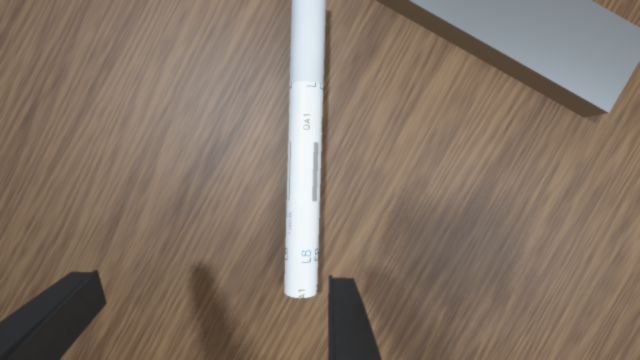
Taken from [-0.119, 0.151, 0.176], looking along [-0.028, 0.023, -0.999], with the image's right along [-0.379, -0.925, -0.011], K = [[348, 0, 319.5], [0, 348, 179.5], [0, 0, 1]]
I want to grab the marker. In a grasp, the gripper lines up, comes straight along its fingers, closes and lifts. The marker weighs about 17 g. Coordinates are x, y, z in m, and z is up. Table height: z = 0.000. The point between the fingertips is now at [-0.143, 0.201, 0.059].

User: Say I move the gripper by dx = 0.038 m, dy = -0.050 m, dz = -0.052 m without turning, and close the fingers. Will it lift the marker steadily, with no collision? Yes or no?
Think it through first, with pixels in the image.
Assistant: Open fingertips: [233, 139] and [392, 142]
Their height above the table: 0.008 m
Way in: clear.
The fingers overlap it by 0.011 m from their tips.
Width at the pads: 0.015 m
Once gripped, the pads press on it head-on.
Weight: about 17 g
Center of mass: [304, 147]
The pads can hold that.
Answer: Yes
